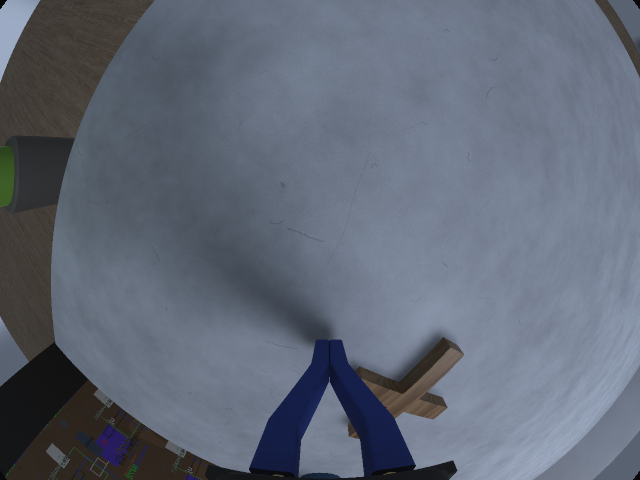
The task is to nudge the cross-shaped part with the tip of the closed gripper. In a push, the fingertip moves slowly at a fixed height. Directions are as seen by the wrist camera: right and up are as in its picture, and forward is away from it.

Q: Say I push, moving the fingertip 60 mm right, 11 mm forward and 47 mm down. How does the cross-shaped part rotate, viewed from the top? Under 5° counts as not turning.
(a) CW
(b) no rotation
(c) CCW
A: b

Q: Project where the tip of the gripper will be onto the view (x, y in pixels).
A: (407, 393)

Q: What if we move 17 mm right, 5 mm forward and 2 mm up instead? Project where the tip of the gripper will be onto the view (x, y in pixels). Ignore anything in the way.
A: (354, 343)
